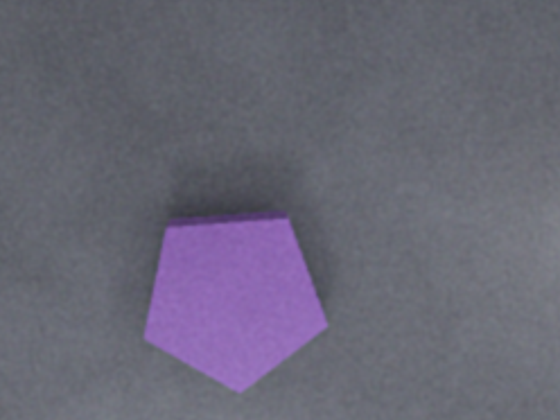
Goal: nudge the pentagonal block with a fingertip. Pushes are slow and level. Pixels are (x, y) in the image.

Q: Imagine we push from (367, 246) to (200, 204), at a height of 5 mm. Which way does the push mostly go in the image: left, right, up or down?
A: left

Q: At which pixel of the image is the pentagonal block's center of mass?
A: (233, 297)

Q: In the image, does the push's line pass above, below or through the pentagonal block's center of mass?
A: Above it

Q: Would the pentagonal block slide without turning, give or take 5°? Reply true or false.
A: false
